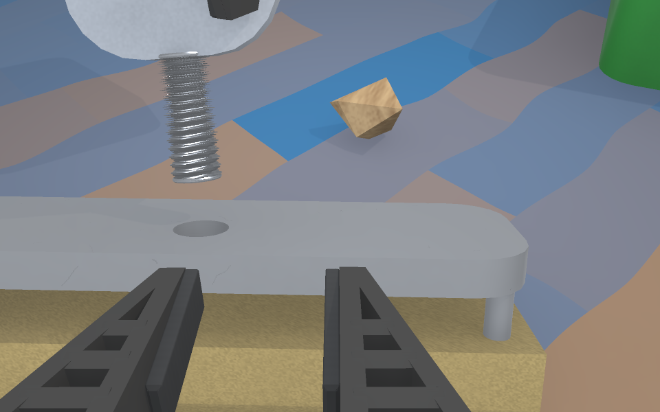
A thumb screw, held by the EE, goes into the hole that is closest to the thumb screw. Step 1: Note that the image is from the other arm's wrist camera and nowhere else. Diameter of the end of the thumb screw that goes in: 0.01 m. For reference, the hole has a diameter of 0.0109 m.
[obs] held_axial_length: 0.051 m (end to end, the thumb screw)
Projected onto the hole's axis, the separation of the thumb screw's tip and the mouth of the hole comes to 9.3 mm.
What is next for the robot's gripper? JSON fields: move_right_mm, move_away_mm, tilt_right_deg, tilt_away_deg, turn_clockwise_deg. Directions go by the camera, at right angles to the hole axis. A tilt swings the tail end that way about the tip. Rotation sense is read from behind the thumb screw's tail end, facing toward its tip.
{"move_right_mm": 0.2, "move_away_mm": -2.9, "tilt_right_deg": 4, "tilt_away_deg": -4, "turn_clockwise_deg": 0}
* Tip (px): (197, 179)
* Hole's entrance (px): (201, 228)
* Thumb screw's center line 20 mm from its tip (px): (185, 76)
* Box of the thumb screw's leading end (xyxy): [172, 175, 221, 183]
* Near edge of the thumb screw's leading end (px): (197, 182)
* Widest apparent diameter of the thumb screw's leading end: 49 px
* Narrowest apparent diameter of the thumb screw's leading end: 7 px
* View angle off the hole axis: 73 deg
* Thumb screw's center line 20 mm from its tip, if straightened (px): (192, 75)
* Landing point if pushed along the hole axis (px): (199, 224)
